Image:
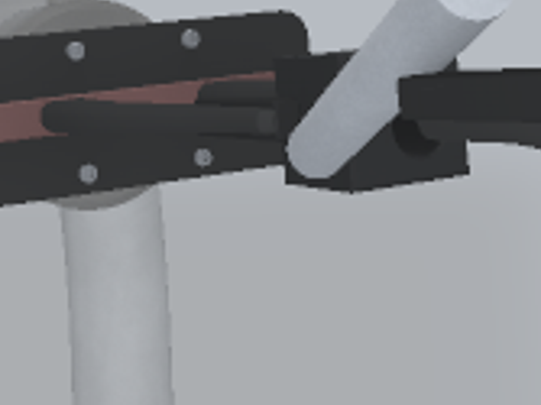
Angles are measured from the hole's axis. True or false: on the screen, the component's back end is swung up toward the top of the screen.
True
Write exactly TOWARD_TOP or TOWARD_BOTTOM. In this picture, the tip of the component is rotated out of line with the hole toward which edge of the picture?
TOWARD_BOTTOM
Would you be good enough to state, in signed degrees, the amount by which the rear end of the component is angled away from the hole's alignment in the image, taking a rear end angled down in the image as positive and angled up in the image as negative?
-15°
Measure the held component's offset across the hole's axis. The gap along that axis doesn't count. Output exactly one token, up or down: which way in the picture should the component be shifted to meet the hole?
up
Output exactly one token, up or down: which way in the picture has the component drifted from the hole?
down
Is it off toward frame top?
No
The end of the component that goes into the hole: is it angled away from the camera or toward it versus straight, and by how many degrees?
Away from the camera, 15°
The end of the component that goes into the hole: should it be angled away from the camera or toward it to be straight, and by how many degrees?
Toward the camera, 15°
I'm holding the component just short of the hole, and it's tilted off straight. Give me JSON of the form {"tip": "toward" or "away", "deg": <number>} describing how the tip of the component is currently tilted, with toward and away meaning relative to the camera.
{"tip": "away", "deg": 15}
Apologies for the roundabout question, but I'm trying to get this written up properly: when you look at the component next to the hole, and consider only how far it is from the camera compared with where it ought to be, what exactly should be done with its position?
Move it farther from the camera
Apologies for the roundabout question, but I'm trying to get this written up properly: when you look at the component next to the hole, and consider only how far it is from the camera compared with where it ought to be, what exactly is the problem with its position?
It's too close to the camera
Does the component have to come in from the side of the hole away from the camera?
No
